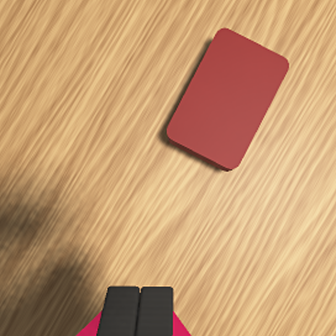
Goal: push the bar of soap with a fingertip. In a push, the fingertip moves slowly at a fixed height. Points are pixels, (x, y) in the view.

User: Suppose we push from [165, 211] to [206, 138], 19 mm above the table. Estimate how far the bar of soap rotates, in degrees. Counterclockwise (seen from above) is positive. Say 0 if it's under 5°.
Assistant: 0
